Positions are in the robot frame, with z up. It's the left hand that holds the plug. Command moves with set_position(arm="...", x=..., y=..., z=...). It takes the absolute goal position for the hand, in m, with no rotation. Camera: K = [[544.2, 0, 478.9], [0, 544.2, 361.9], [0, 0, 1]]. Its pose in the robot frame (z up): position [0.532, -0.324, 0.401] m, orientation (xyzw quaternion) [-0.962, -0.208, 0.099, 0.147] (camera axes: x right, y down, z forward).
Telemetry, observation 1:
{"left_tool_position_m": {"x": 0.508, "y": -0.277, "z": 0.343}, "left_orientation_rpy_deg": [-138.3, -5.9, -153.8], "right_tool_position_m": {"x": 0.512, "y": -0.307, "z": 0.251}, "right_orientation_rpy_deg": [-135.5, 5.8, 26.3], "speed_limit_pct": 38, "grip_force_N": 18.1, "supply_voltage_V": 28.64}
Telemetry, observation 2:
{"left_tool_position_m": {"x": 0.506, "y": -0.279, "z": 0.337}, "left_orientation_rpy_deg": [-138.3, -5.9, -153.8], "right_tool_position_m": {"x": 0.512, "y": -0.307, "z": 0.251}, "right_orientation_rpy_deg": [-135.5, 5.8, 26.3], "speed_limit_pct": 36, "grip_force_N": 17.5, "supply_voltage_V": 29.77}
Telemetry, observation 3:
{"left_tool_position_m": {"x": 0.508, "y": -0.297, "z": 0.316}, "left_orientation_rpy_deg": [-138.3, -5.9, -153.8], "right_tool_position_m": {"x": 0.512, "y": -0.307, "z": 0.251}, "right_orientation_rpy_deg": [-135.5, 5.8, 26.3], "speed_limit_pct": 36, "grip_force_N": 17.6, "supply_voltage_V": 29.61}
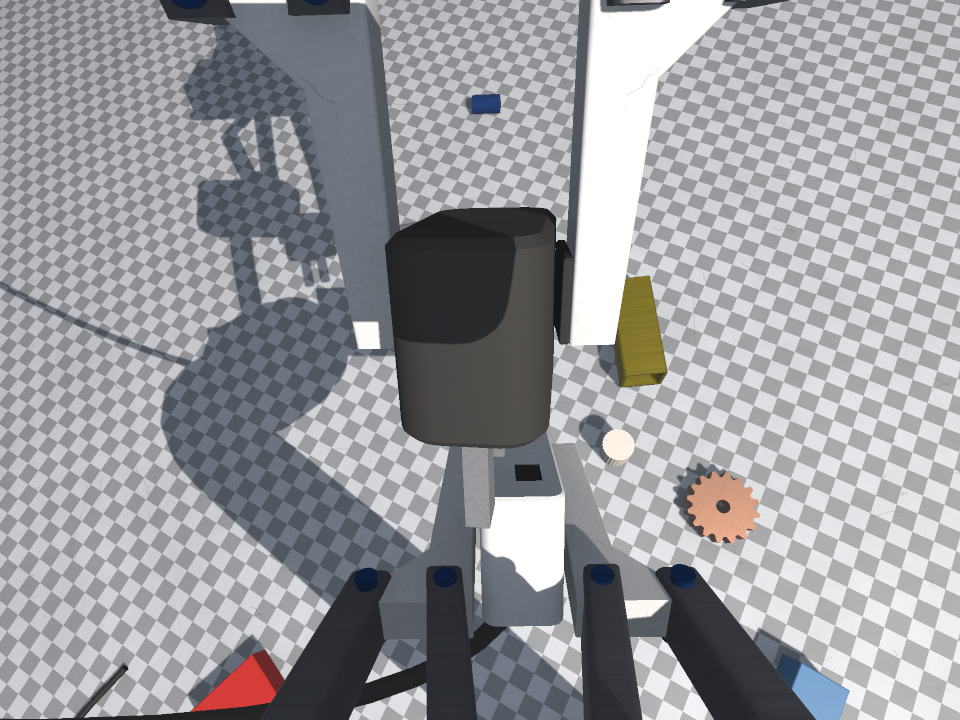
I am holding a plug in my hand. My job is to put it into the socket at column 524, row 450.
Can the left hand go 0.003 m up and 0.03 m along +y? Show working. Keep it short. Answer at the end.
Now at {"x": 0.508, "y": -0.297, "z": 0.316}
Move by {"x": 0.000, "y": 0.030, "z": 0.003}
x: 0.508 + 0.000 = 0.508
y: -0.297 + 0.030 = -0.267
z: 0.316 + 0.003 = 0.319
Final answer: set_position(arm="left", x=0.508, y=-0.267, z=0.319)

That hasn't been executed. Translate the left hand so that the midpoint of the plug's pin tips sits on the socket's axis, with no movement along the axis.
set_position(arm="left", x=0.509, y=-0.285, z=0.299)
